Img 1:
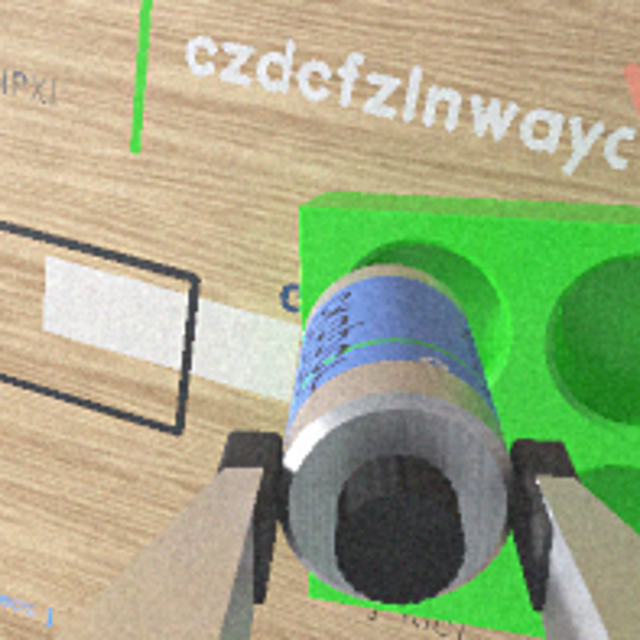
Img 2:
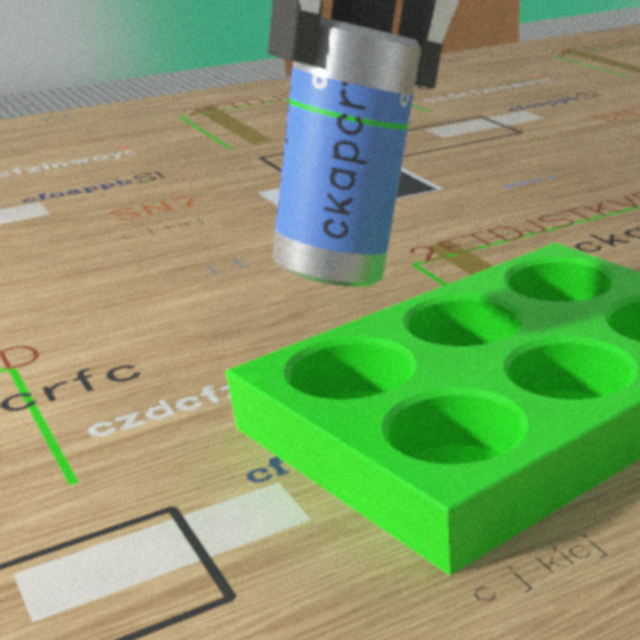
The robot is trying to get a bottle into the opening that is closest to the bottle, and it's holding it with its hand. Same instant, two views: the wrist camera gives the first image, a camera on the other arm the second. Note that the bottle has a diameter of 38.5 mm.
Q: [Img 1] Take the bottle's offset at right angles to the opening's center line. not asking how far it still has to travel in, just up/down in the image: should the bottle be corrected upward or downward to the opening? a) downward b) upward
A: a
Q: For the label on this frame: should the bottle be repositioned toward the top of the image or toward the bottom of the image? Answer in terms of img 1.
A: Bottom
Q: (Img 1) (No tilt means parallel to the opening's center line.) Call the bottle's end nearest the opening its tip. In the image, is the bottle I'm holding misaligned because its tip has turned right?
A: No
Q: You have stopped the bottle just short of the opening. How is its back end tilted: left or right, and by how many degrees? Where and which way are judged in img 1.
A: Right, 16.5°
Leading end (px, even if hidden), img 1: (387, 342)
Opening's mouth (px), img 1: (420, 328)
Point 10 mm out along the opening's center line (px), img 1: (411, 339)
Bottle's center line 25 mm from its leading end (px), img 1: (389, 383)
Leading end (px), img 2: (327, 271)
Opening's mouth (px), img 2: (350, 366)
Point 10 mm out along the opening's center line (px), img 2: (347, 341)
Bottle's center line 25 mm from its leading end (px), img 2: (337, 197)
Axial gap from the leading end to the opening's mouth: 33.9 mm
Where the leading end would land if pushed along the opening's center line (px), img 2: (338, 360)
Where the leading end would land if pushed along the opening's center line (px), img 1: (421, 302)
